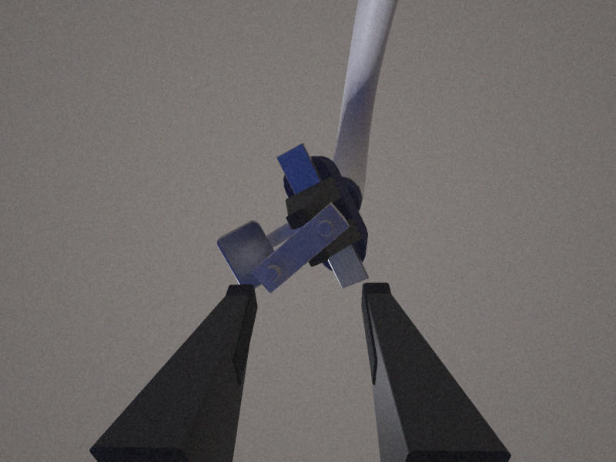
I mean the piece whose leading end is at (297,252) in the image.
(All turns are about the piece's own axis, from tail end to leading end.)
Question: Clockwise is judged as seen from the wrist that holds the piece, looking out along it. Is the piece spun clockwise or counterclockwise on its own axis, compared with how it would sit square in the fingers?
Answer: clockwise
